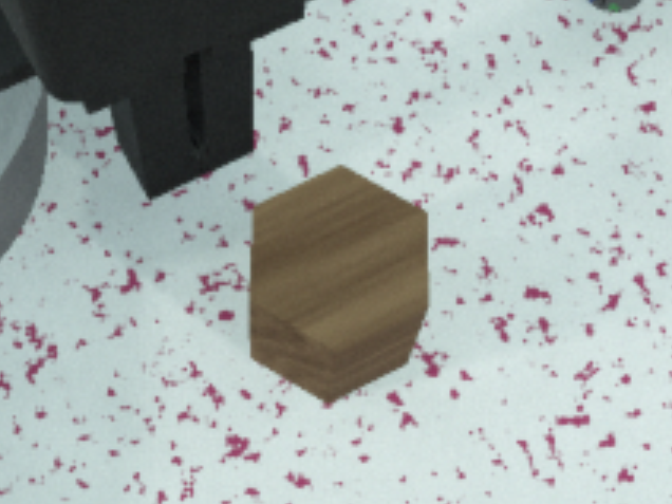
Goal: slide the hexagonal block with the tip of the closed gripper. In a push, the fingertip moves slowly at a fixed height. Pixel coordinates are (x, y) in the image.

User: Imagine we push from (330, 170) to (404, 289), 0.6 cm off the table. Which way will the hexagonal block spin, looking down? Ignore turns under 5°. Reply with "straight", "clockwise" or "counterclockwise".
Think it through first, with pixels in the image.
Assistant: In the image, it goes mostly down.
The center of mass is at (334, 289). Projected to the push's height, it's at (330, 310).
The push's line passes right of the center of mass.
Pushing down, right of the center of mass, turns it clockwise.
Answer: clockwise
